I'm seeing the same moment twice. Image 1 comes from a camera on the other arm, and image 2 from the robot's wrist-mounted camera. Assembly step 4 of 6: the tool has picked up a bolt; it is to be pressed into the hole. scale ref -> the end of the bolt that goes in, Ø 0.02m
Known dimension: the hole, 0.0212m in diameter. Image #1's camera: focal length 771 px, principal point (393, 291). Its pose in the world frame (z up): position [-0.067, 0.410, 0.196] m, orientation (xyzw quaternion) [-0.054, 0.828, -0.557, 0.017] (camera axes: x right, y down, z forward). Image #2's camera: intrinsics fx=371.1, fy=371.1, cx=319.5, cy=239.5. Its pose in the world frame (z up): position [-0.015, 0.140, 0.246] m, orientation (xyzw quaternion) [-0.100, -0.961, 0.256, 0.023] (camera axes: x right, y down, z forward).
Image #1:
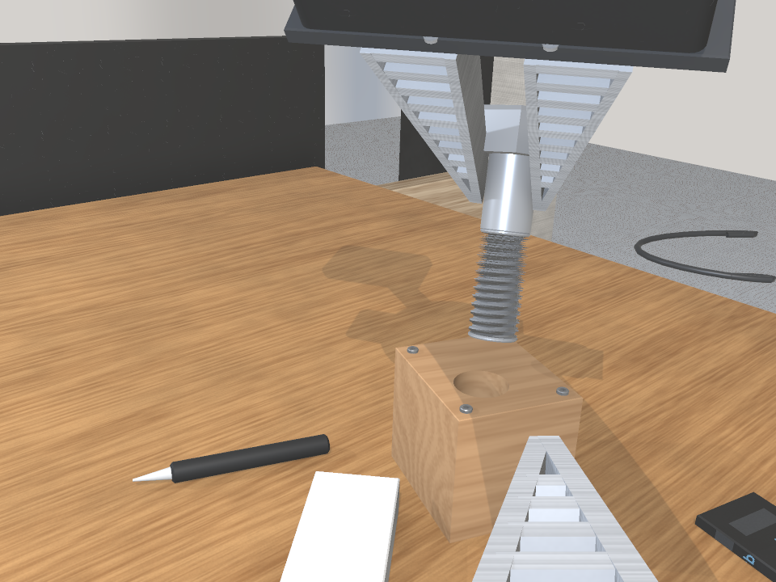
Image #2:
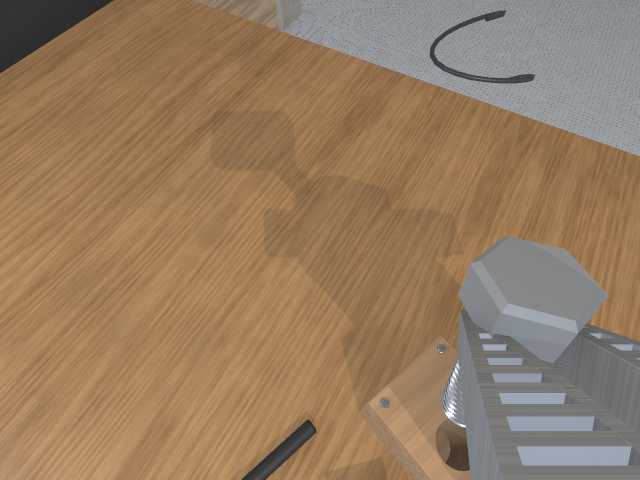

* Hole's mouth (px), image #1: (481, 383)
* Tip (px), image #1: (492, 338)
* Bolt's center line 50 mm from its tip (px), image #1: (507, 210)
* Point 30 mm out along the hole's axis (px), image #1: (487, 311)
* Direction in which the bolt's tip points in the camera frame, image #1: [-0.11, 0.99, 0.10]
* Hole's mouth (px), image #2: (459, 443)
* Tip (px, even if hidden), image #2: (462, 405)
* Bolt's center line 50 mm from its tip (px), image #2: (497, 345)
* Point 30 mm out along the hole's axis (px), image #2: (483, 442)
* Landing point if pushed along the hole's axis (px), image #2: (453, 408)
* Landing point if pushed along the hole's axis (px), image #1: (489, 367)
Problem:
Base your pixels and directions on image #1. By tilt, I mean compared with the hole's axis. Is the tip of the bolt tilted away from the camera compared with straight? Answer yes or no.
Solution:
no
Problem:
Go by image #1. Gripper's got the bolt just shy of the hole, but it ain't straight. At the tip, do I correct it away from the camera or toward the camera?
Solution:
Away
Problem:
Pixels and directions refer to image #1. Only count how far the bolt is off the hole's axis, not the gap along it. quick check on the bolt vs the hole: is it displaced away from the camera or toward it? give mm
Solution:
away from the camera, 14.3 mm
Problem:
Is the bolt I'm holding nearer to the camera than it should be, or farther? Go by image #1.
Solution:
It's farther than it should be.
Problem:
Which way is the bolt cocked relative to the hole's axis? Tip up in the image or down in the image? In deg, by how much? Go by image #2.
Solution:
Down, 17 deg
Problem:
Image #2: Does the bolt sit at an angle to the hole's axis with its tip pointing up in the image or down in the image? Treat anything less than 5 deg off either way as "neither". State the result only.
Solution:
Down
